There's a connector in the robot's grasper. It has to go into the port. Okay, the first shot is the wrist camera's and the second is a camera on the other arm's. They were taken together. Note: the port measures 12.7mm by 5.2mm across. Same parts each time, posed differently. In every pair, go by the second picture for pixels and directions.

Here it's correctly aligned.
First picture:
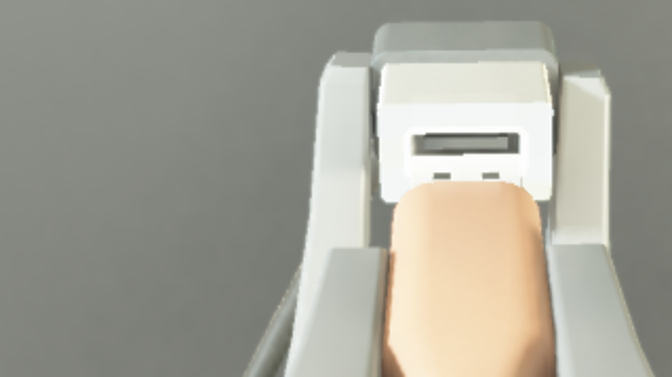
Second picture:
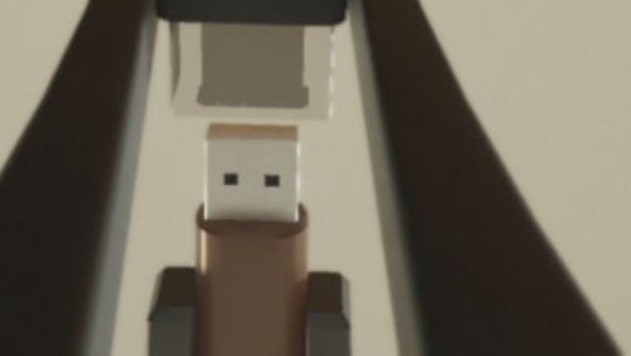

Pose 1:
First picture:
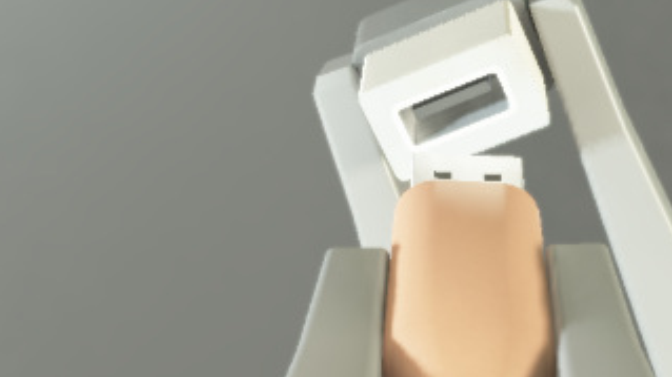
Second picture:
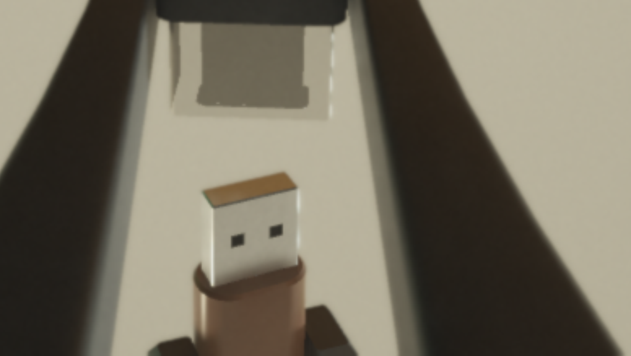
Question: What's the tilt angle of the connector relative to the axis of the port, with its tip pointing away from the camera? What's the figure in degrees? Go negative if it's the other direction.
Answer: 0
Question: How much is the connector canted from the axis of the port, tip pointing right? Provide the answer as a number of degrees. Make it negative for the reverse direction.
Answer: 0
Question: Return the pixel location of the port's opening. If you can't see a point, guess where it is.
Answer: (253, 94)

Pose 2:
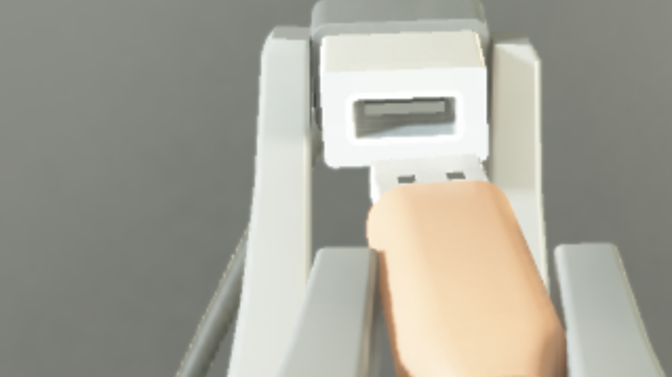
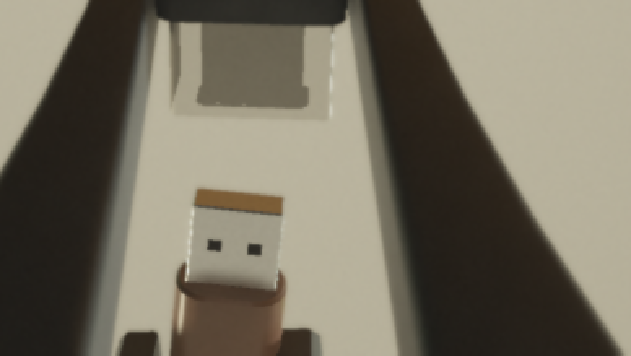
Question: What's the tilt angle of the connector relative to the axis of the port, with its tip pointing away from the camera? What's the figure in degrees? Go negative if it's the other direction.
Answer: 0
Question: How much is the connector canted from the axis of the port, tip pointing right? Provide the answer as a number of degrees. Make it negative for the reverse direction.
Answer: +5
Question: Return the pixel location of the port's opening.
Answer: (253, 94)

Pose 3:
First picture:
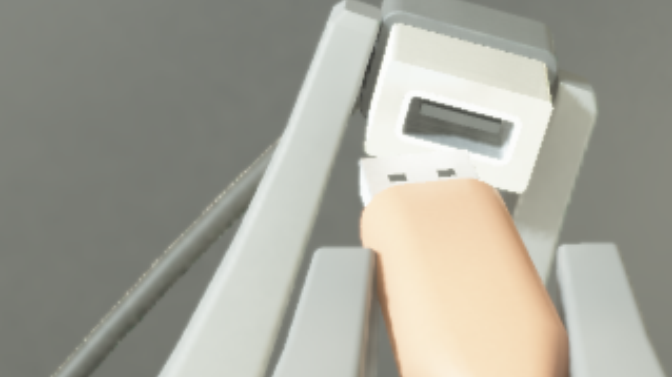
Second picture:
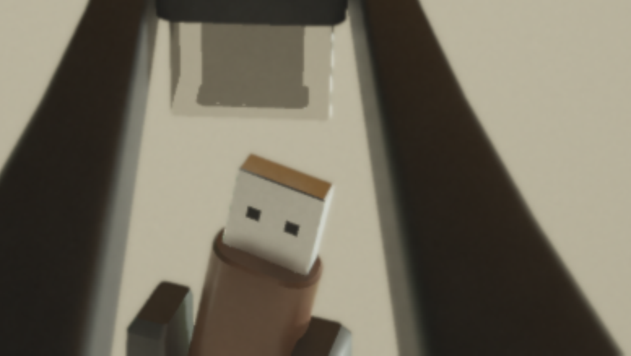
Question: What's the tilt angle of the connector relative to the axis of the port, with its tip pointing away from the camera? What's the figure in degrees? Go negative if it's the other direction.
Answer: -2
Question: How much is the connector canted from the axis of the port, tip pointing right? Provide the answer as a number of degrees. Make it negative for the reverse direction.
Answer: +11
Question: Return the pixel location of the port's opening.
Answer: (253, 94)

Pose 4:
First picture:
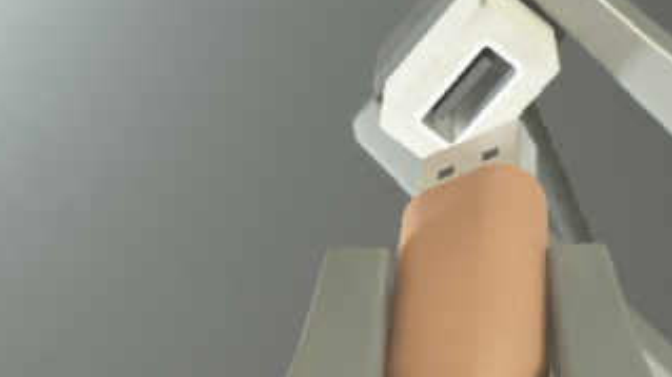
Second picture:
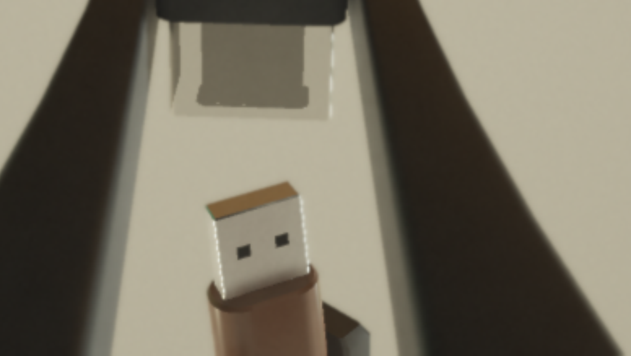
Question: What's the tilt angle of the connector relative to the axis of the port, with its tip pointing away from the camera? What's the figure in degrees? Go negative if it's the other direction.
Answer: +3
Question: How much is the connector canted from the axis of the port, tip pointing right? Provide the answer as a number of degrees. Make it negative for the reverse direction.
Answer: -7
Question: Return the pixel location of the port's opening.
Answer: (253, 94)
